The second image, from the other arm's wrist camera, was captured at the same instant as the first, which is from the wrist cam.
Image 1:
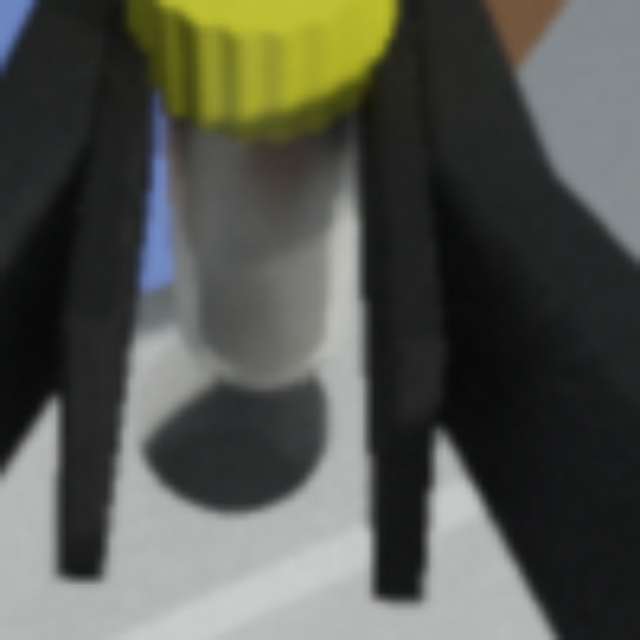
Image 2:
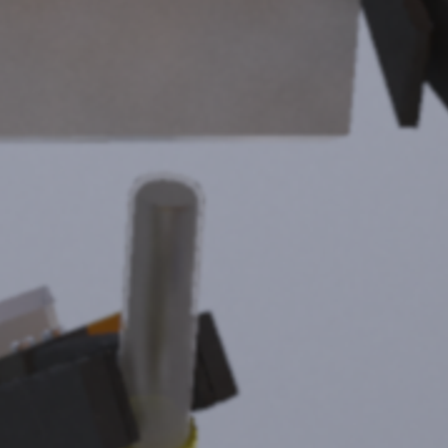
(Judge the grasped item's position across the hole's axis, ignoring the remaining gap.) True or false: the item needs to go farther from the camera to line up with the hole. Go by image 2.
True

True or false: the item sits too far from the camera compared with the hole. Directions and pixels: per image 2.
False

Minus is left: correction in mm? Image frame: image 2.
-2.9 mm

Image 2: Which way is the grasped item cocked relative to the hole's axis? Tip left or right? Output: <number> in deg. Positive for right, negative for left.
0.9

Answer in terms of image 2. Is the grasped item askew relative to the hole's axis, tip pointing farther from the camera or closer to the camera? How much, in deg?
1.8 degrees farther

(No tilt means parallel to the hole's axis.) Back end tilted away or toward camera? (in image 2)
toward
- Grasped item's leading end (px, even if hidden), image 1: (262, 313)
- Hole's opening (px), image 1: (231, 417)
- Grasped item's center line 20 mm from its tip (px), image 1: (261, 170)
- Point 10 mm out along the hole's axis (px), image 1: (234, 360)
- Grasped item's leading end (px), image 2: (167, 188)
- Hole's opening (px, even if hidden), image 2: (149, 109)
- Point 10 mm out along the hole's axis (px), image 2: (146, 176)
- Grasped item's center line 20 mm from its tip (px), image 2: (158, 320)
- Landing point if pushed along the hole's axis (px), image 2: (170, 115)
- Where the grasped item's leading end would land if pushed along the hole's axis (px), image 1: (257, 377)

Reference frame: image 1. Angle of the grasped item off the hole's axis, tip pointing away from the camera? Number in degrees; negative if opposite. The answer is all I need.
-0.9

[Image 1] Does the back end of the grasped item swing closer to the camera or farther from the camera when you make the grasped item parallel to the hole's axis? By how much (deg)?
0.9 degrees closer
